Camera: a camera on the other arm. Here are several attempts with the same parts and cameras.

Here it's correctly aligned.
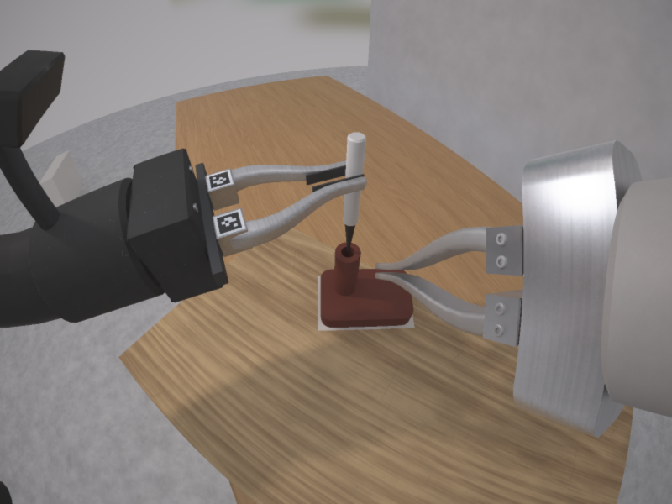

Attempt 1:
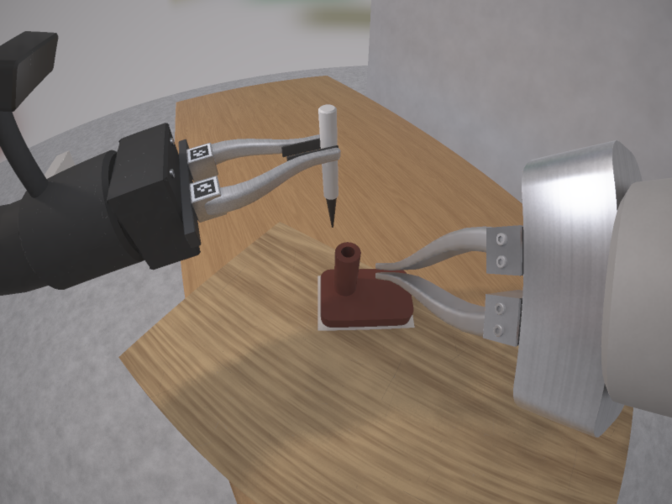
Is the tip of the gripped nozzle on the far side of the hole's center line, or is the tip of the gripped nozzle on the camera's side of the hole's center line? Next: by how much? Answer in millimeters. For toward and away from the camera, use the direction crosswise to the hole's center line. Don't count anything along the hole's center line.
Far side, 17 mm
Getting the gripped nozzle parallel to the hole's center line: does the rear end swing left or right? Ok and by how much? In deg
Right, 2°
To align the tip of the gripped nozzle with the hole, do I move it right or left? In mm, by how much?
Right, 14 mm
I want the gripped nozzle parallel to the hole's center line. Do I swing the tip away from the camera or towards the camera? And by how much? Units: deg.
Towards, 1°
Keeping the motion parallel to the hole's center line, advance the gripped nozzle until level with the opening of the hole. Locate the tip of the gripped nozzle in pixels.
[332, 235]
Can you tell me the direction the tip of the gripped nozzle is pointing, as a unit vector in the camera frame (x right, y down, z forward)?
[0.02, 0.59, 0.81]

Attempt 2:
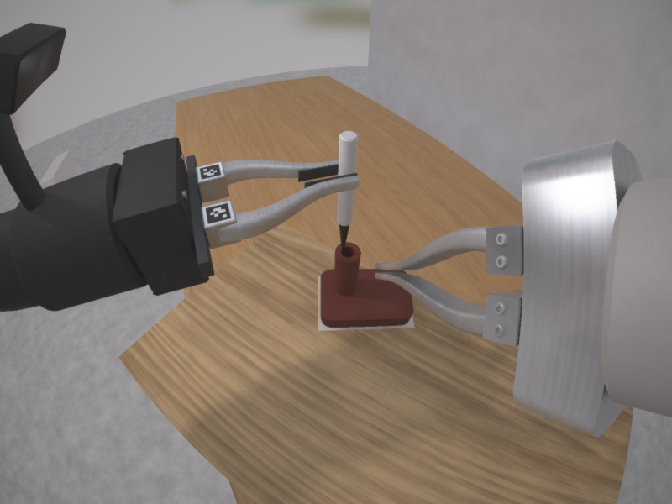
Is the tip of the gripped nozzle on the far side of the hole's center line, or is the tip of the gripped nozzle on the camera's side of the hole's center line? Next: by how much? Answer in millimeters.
Camera's side, 1 mm
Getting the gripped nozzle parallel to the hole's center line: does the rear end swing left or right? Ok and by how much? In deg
0°
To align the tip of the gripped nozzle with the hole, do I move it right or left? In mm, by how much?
Right, 4 mm
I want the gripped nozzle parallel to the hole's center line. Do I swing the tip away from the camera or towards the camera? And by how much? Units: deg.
0°
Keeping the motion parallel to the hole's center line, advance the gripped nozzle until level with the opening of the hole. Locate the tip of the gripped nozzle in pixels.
[342, 252]
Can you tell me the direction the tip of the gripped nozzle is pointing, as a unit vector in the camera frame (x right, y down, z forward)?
[-0.02, 0.60, 0.80]

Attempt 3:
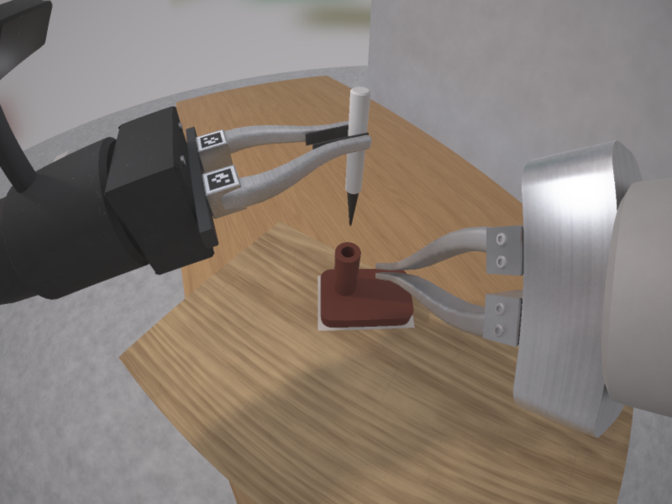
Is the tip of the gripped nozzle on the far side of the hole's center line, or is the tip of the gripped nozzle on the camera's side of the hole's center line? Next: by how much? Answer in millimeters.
Far side, 4 mm
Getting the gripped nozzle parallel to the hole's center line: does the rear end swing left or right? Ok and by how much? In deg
0°
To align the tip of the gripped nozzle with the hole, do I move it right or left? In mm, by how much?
0 mm
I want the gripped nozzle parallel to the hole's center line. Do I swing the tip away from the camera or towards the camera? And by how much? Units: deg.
0°
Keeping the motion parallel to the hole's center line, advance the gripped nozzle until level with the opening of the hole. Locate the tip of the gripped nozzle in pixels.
[348, 248]
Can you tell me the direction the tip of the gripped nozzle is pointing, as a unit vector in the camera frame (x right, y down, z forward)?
[-0.02, 0.60, 0.80]

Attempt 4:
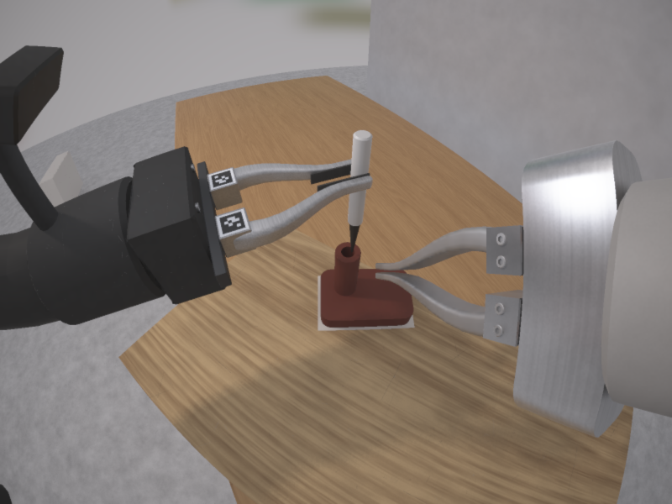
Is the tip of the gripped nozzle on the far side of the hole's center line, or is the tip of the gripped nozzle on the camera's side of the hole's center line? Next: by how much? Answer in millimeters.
Camera's side, 2 mm
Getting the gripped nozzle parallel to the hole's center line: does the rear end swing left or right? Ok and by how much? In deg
0°
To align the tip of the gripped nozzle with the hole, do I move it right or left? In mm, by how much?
Left, 3 mm
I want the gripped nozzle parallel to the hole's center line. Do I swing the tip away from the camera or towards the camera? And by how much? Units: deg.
0°
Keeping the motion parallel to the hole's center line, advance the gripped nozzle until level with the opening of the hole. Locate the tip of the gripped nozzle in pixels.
[351, 254]
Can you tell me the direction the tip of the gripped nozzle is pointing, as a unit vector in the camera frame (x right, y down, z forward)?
[-0.02, 0.60, 0.80]

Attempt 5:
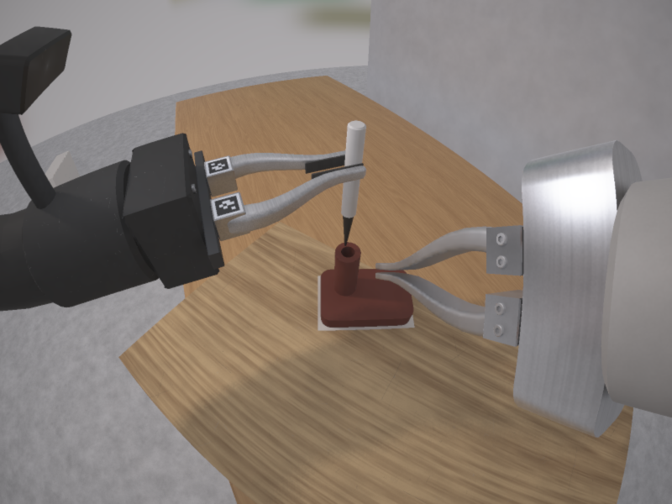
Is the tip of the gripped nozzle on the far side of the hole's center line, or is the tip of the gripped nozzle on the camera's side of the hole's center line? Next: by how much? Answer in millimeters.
Far side, 2 mm
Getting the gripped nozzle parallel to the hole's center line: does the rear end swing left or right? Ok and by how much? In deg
Left, 1°
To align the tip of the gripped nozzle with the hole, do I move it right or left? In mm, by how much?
Right, 3 mm
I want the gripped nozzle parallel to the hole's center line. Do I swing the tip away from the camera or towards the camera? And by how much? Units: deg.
Away, 2°
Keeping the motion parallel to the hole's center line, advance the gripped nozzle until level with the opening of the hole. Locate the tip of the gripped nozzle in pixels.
[345, 249]
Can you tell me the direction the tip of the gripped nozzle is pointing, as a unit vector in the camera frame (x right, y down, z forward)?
[-0.04, 0.63, 0.78]

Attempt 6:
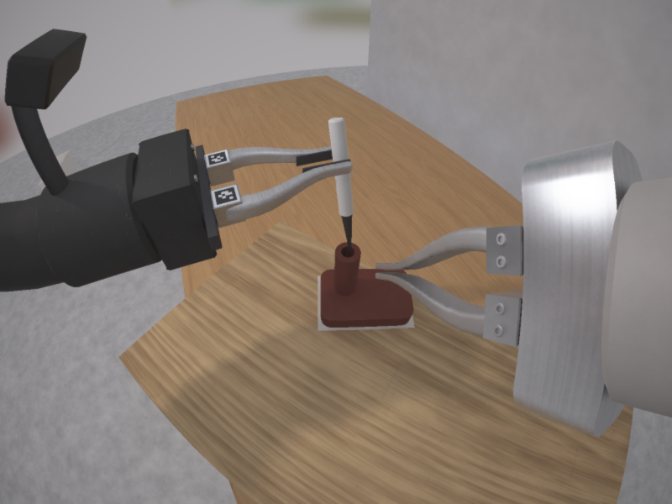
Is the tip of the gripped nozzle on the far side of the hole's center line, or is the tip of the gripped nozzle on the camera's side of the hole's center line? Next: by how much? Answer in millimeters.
0 mm
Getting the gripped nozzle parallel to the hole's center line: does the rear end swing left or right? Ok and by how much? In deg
Right, 9°
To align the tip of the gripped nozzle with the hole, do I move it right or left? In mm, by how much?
Left, 2 mm
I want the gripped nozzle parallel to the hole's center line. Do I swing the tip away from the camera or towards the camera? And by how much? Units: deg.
Away, 16°
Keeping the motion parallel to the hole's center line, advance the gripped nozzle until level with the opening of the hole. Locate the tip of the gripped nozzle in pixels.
[350, 251]
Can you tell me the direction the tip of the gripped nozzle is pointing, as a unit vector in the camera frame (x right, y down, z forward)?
[0.11, 0.80, 0.59]

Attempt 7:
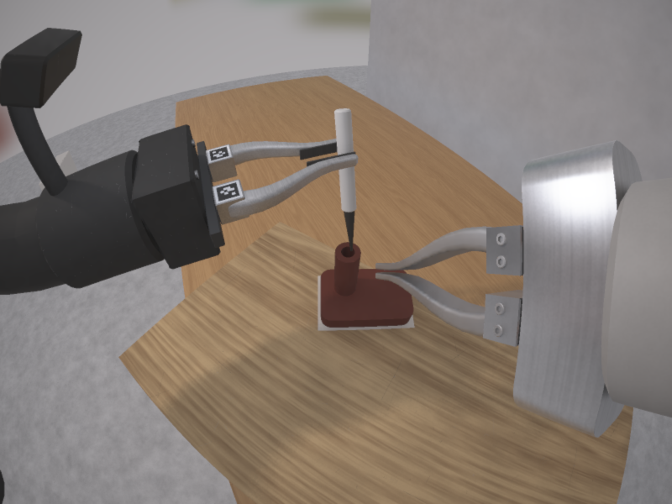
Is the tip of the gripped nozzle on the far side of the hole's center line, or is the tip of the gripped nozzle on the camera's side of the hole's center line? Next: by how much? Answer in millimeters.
Camera's side, 5 mm
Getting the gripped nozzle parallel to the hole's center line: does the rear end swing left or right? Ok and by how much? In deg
Right, 7°
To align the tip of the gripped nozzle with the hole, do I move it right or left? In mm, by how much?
Left, 3 mm
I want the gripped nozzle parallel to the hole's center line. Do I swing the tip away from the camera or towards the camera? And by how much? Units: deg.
Away, 19°
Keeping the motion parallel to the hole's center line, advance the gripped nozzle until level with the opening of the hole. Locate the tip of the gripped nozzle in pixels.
[350, 257]
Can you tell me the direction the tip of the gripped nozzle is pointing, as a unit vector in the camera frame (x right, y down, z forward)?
[0.07, 0.83, 0.55]
